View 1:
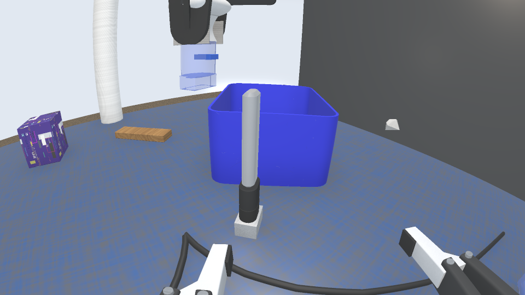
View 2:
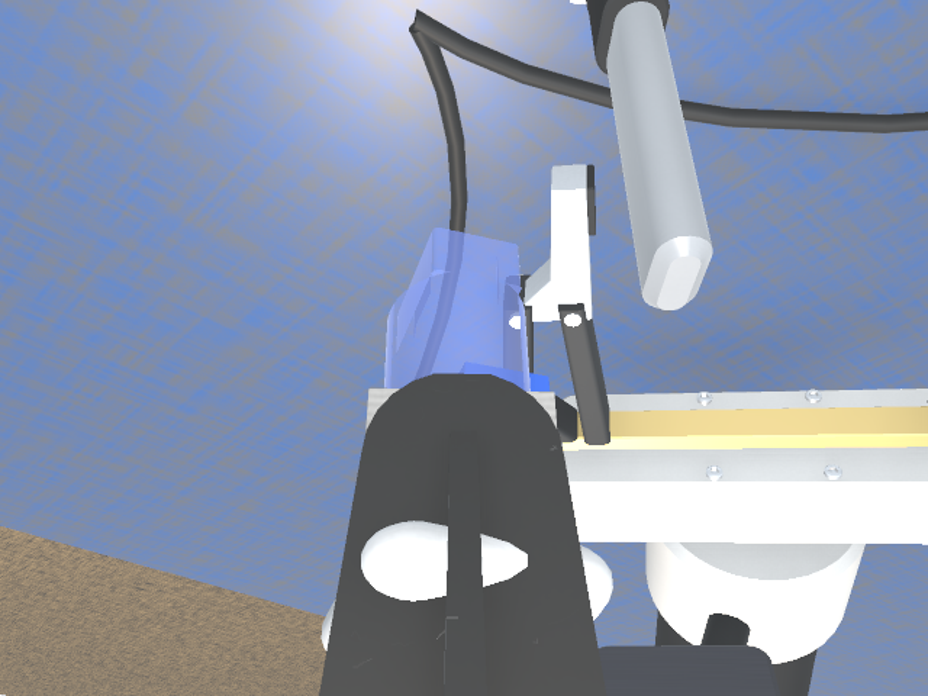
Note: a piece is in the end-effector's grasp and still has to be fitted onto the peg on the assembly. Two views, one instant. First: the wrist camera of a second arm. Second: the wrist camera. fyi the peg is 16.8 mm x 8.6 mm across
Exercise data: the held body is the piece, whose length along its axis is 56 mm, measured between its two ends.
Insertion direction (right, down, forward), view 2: [0.00, -0.81, 0.58]
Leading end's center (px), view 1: (198, 87)
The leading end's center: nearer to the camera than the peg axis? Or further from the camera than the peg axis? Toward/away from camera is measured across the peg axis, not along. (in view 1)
Further
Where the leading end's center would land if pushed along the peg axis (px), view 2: (455, 279)
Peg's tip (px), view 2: (678, 284)
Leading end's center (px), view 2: (455, 281)
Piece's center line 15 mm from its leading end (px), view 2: (456, 363)
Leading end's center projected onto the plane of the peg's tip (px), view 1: (198, 88)
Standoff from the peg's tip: 0 mm
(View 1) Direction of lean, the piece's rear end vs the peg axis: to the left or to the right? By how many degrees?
Right, 1 deg
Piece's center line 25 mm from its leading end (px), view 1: (198, 46)
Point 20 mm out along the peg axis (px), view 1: (253, 55)
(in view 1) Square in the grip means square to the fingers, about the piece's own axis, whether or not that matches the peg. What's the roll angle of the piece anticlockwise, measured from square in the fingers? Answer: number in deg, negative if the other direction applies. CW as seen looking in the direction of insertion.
-15
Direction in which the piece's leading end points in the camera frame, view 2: [-0.01, -0.80, 0.60]
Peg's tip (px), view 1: (251, 90)
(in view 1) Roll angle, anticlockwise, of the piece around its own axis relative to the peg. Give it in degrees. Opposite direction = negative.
-15
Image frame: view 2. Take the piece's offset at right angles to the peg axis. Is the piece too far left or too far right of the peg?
left
